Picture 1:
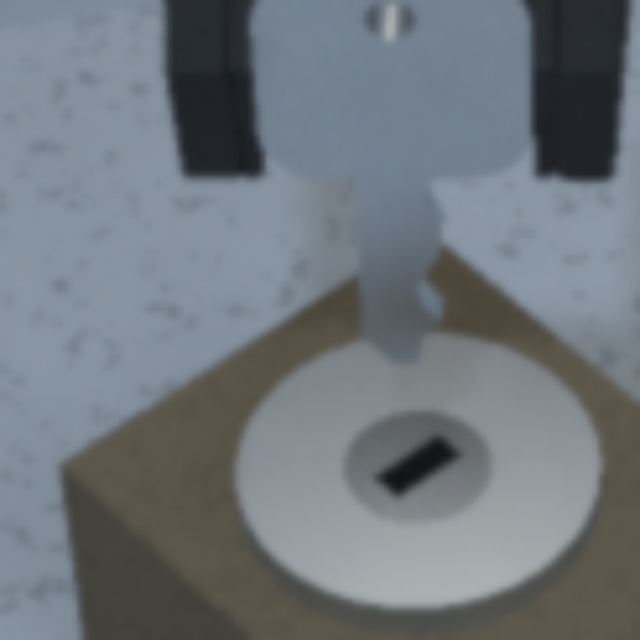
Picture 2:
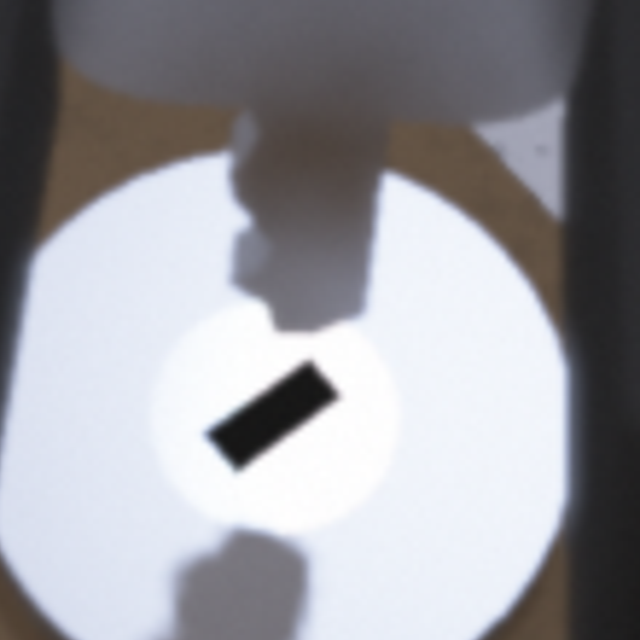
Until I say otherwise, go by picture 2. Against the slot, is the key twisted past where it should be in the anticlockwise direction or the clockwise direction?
clockwise
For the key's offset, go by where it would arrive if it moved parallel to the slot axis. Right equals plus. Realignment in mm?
-1 mm
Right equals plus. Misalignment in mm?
1 mm
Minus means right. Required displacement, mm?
1 mm
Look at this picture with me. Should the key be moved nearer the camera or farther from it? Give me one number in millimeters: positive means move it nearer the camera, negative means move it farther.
-1 mm
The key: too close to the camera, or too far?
Too close
